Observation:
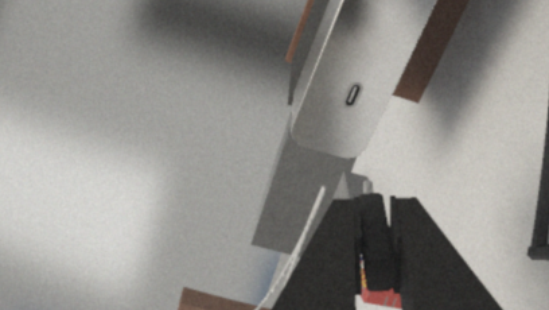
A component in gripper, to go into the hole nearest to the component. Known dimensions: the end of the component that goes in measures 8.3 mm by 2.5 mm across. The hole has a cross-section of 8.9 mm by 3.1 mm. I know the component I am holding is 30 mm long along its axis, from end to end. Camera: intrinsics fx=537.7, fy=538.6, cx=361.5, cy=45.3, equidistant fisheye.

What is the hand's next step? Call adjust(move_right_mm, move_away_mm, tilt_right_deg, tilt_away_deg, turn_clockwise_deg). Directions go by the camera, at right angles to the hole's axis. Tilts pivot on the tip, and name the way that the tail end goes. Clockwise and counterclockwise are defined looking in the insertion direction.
adjust(-0.8, 1.7, 0, 1, 22)
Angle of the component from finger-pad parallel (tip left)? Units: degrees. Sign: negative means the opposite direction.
+3
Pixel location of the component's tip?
(367, 191)
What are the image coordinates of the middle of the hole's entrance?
(352, 95)
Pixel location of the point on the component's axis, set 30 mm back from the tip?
(380, 274)
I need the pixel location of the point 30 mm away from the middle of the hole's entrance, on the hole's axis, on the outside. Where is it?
(358, 143)
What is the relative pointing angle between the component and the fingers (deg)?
8°
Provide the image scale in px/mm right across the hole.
2.8
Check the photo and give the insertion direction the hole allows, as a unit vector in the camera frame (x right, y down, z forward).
[-0.07, -0.41, 0.91]
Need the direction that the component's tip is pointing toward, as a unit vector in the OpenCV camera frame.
[-0.08, -0.39, 0.92]
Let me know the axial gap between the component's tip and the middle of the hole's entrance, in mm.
55 mm
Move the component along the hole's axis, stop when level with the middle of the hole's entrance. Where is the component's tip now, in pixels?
(354, 90)
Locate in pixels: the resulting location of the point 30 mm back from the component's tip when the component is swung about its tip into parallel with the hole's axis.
(379, 276)
